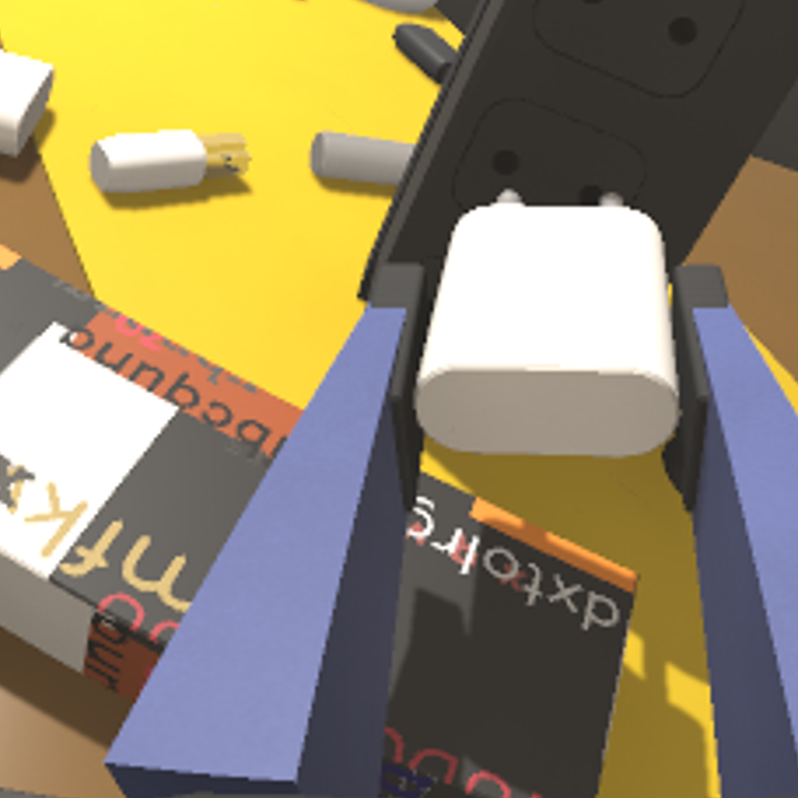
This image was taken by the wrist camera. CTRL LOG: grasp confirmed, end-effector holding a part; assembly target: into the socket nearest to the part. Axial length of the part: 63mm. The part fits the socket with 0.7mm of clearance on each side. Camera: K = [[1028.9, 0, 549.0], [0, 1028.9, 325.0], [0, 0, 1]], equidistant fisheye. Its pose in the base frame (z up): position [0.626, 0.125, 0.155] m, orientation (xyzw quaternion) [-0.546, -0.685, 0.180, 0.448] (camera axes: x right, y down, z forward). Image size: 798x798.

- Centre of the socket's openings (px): [548, 180]
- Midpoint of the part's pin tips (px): [560, 201]
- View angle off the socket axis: 28°
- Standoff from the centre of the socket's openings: 16.4 mm
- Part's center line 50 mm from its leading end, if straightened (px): [562, 367]
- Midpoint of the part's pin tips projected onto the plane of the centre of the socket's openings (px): [559, 161]
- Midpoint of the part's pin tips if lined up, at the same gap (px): [548, 220]

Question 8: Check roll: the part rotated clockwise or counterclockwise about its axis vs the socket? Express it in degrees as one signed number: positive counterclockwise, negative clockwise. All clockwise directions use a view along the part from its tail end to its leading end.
25

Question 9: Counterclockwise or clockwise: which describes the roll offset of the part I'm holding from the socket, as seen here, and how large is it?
Counterclockwise, 25°.

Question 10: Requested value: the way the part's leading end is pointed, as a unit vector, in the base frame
[-1.00, 0.05, -0.02]

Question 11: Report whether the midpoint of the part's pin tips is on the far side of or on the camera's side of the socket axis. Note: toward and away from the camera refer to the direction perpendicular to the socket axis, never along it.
Camera's side

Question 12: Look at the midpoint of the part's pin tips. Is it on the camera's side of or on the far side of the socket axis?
Camera's side

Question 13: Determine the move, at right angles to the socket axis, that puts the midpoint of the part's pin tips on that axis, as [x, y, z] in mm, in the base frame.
[0.0, -0.3, -4.7]

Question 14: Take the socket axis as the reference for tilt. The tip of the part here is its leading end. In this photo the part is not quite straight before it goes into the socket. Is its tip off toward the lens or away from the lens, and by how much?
Away from the lens, 2°

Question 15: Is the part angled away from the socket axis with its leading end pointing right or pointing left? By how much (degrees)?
Right, 2°

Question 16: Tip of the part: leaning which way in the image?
Right

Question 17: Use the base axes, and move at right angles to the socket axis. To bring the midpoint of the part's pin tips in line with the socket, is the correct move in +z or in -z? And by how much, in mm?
-z, 4.7 mm

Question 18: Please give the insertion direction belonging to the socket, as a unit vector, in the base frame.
[-1.00, 0.00, 0.00]
